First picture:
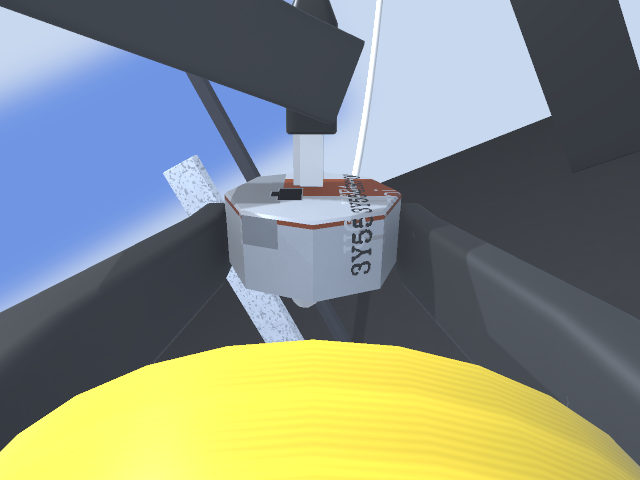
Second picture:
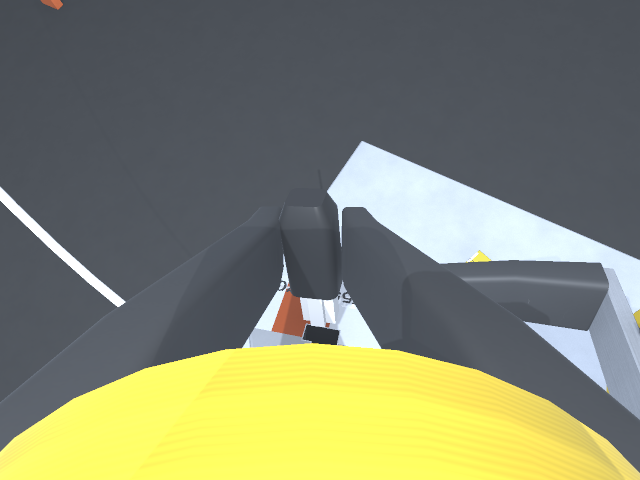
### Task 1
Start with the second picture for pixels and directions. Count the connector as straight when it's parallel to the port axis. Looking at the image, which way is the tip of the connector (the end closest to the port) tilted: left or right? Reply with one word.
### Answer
right
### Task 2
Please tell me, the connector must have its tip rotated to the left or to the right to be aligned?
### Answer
To the left.
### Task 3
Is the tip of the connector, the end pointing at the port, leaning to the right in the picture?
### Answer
Yes
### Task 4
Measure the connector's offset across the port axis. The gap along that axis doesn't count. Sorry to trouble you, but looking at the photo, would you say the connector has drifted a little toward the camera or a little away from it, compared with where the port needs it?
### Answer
away
